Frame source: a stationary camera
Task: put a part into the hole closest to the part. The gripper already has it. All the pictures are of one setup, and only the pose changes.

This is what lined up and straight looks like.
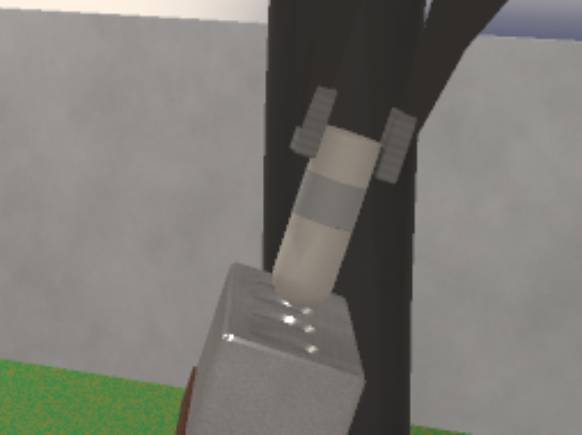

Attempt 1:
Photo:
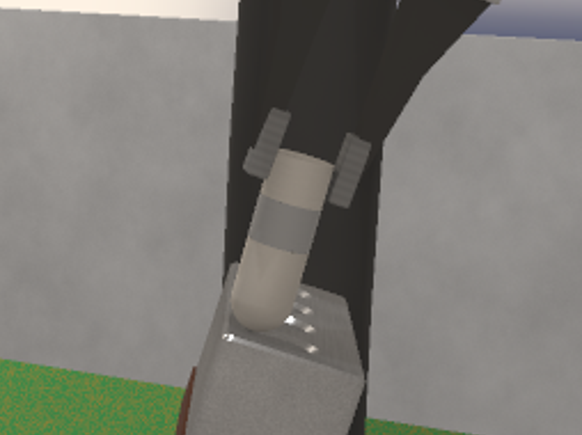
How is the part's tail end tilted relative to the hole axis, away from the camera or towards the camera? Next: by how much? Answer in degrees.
0°
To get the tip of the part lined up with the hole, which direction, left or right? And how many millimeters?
9 mm right
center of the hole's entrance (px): [282, 339]
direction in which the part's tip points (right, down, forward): [-0.29, 0.94, 0.20]

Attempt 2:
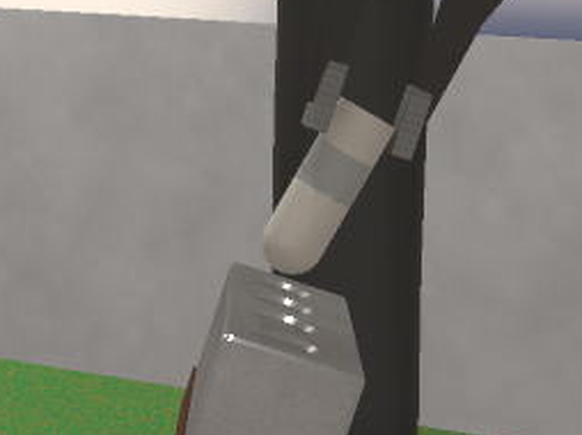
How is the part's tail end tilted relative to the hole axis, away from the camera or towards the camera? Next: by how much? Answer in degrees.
3° away
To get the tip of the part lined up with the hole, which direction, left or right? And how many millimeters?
8 mm right
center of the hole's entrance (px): [282, 339]
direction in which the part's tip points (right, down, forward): [-0.51, 0.85, 0.13]
